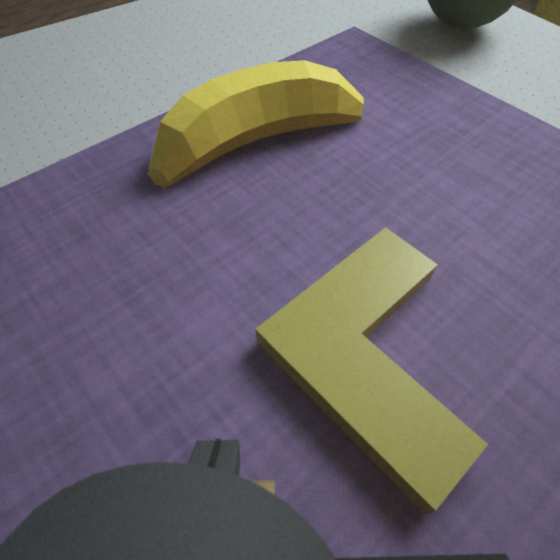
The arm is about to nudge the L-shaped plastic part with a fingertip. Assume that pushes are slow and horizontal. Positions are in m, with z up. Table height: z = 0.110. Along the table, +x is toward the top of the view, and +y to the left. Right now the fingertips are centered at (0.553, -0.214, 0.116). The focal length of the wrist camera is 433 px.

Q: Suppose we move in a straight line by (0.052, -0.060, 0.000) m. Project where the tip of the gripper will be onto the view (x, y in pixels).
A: (384, 312)

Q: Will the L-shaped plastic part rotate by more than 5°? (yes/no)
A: yes
